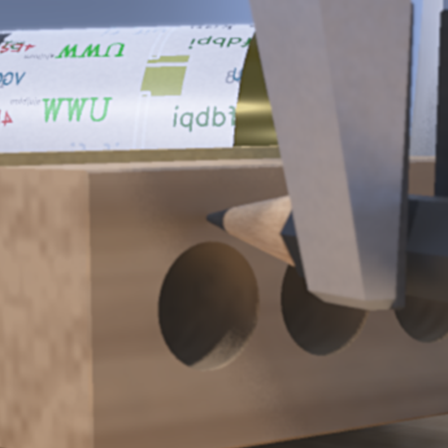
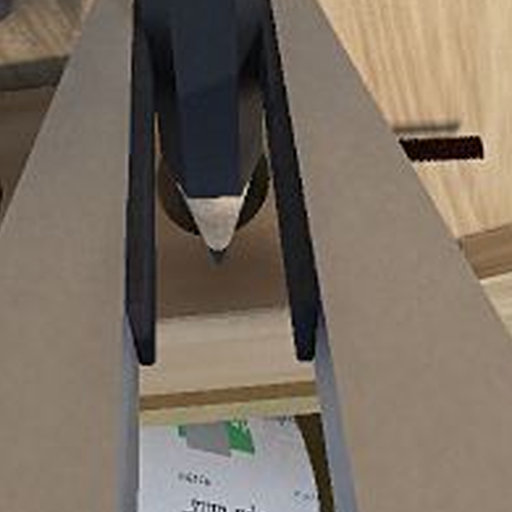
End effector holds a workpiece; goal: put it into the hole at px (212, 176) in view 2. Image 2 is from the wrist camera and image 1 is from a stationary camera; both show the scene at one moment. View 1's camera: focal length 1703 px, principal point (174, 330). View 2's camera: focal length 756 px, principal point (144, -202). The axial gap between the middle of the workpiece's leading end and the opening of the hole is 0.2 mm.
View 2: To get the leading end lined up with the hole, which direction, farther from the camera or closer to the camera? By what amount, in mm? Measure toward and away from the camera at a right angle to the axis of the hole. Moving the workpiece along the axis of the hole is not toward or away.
farther, 10.2 mm
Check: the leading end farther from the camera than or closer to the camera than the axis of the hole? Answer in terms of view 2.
closer
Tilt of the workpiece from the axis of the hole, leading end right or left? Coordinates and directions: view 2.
left
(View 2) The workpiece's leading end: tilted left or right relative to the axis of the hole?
left
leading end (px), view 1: (209, 217)
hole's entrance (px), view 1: (209, 306)
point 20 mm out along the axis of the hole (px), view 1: (322, 319)
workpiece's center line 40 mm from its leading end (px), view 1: (415, 244)
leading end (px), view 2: (218, 259)
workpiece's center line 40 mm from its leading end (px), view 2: (205, 58)
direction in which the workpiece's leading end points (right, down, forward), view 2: [0.09, 0.82, 0.56]
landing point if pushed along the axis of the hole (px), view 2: (219, 259)
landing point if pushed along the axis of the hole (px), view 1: (208, 217)
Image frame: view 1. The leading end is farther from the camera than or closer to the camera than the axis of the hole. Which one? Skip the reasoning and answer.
closer
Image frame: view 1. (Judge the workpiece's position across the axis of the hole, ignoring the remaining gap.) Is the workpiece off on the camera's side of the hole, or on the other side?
the camera's side
